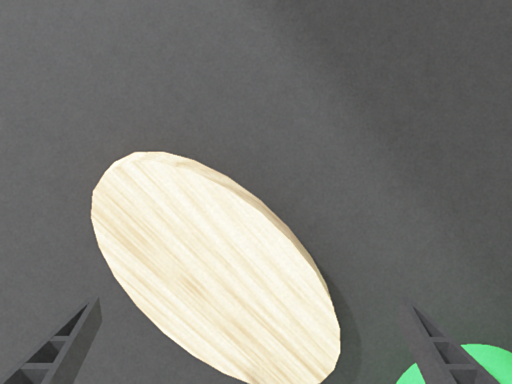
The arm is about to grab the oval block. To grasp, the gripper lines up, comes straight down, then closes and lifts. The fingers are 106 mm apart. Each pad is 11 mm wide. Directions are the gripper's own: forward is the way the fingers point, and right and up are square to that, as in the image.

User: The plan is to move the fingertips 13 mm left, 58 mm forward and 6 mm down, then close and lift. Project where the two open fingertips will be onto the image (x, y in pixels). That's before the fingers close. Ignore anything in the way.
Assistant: (114, 243) and (333, 244)

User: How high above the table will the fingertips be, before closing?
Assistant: 7 mm

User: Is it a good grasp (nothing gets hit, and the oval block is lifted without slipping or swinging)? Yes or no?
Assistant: No
